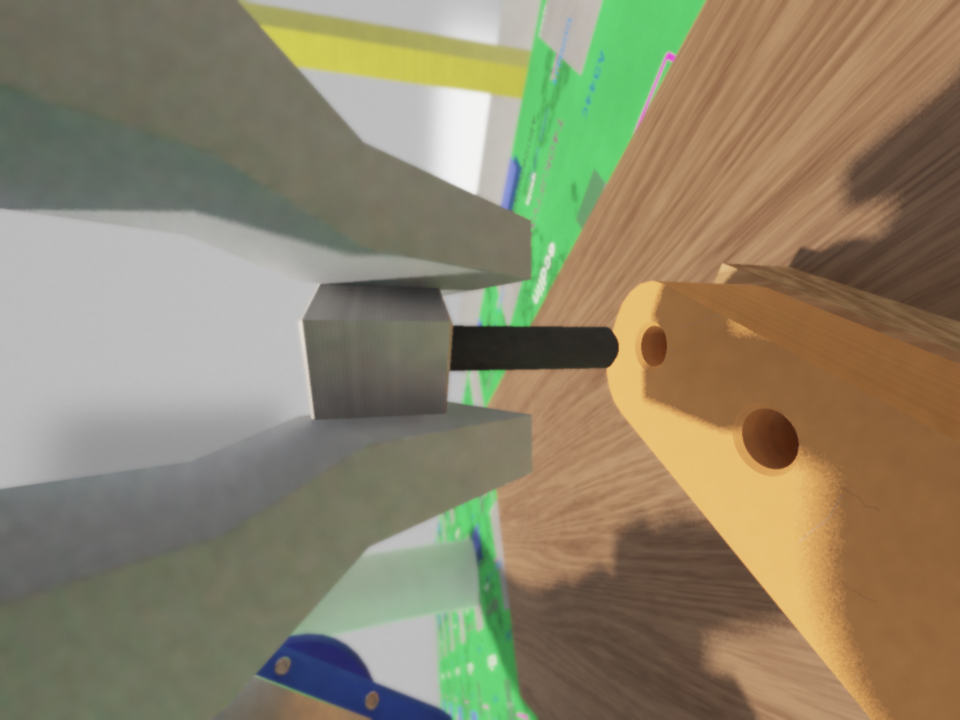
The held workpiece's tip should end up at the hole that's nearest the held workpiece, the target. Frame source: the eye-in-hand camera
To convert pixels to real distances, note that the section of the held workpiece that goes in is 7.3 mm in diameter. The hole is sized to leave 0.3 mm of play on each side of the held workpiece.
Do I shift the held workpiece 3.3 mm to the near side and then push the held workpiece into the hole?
No. That move goes the wrong way. Move the held workpiece 3.3 mm to the far side. Then guide it straight in.
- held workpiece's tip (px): (611, 347)
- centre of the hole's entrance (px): (649, 346)
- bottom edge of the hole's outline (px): (649, 366)
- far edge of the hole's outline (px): (637, 346)
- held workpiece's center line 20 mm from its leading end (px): (502, 348)
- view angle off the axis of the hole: 54 degrees
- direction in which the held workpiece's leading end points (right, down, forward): [0.97, -0.01, 0.24]
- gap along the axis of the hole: 10.1 mm
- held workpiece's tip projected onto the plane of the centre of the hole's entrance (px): (661, 347)
